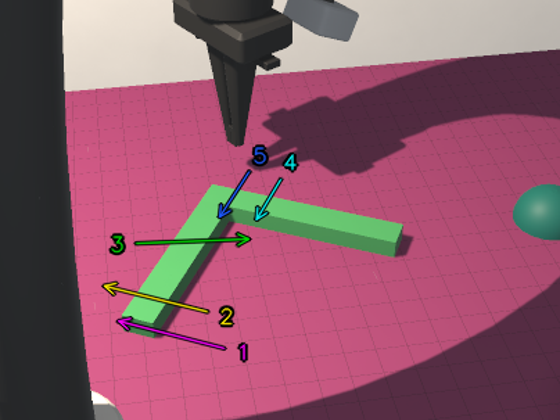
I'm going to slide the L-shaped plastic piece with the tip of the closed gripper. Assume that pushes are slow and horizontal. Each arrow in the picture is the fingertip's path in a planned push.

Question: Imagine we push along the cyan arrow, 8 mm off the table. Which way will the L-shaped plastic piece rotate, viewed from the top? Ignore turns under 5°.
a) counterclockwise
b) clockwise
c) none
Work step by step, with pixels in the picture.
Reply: The push goes from (280, 179) to (256, 219).
In the picture, it goes mostly down.
The center of mass is at (244, 240).
The push's line passes through the center of mass.
Pushing down, through the center of mass, slides it with almost no turn.
Answer: c
